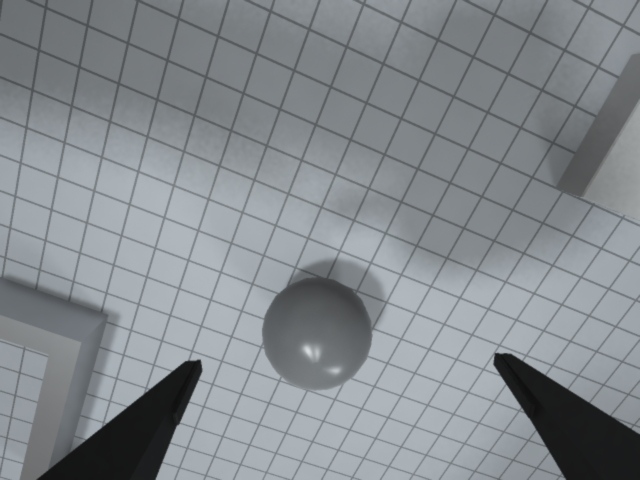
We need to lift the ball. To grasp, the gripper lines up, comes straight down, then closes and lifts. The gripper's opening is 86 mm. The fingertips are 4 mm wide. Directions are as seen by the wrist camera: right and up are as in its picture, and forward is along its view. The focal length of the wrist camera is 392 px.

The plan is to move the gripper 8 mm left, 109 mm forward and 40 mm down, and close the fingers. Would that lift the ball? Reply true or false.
false

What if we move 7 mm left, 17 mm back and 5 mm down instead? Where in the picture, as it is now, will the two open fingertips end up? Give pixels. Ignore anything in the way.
(155, 405) and (497, 398)

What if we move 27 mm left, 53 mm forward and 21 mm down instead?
(177, 375) and (377, 370)

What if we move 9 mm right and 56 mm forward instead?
(261, 324) and (458, 319)

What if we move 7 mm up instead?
(202, 341) and (493, 334)
